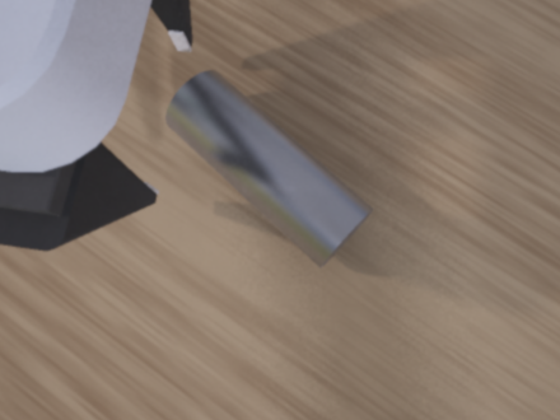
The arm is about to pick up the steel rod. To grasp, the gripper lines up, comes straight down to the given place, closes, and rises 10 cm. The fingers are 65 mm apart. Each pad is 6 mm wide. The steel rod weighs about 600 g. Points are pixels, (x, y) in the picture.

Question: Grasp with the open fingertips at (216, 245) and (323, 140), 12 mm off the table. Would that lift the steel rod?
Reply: Yes
